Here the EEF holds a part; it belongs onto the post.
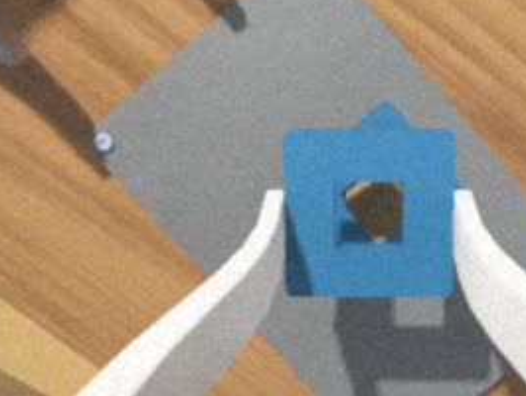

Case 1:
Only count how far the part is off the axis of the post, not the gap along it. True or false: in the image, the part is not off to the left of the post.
False
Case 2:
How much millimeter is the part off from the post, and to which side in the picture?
3.6 mm to the left
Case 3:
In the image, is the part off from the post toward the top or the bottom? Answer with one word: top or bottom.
top
